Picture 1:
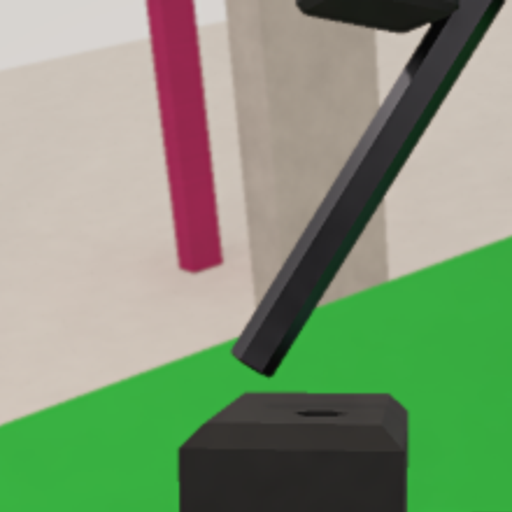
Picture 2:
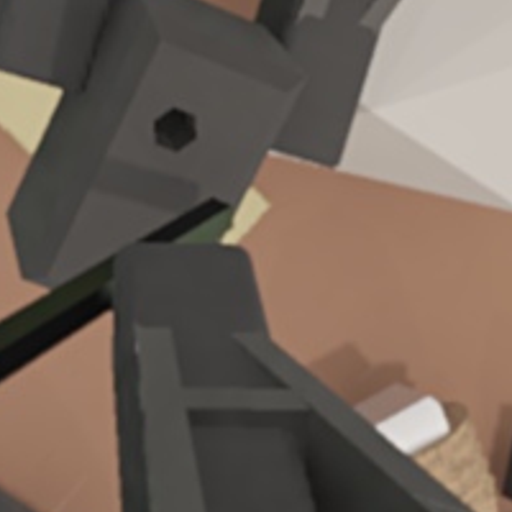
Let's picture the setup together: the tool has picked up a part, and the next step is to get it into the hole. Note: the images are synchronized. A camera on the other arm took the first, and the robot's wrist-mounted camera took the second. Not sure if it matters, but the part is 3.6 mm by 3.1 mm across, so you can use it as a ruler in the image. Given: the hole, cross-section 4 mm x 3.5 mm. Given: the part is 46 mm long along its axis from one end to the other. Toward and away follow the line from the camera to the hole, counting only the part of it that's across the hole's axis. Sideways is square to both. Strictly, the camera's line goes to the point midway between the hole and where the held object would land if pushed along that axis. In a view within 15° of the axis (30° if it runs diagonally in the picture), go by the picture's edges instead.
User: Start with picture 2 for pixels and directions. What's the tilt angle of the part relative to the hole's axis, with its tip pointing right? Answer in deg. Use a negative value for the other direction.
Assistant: 21
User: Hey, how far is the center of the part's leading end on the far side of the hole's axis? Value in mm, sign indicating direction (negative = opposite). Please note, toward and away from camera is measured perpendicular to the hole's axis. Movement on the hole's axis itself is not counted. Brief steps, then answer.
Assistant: Picture 2: tip at (216, 217), hole at (175, 129)
Picture 1: tip at (250, 366), hole at (321, 413)
Let g be the gap along the axis, d the offset away from picture 2's camera, and s the offset to the right in picture 2
s ≈ -0.4 mm
In picture 2 it looks 7.8 mm out along the axis: 0.39 g + 0.92 d = 7.8
In picture 1 it looks 3.4 mm out along the axis: 0.99 g + 0.07 d - 0.08 s = 3.4
Solving: g = 2.9 mm, d = 7.3 mm
Answer: 7.3
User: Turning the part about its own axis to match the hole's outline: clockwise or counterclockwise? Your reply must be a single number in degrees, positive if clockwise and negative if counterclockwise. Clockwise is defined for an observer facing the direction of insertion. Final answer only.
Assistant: 5
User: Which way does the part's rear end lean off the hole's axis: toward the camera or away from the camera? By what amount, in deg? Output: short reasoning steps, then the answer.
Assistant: Tip at (216, 217)
30 mm back along its center line: (75, 305)
If it were straight, that would be at (312, 398)
The difference has a component of 158.5 px toward the camera
At about 13.49 px/mm, that's 158.5 / 13.49 = 11.7 mm
Its rear end leans asin(11.7 / 30) = 23° that way, so its tip points away from the camera
Answer: 23° toward
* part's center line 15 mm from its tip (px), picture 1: (361, 185)
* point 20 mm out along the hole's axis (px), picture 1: (323, 112)
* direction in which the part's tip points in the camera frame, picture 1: [-0.53, 0.83, 0.17]
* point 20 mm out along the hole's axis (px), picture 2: (228, 227)
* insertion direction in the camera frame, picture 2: [-0.14, -0.41, 0.90]
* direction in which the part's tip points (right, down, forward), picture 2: [0.37, -0.21, 0.90]
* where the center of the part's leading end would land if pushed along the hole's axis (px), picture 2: (209, 204)
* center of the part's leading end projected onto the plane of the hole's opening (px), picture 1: (250, 405)
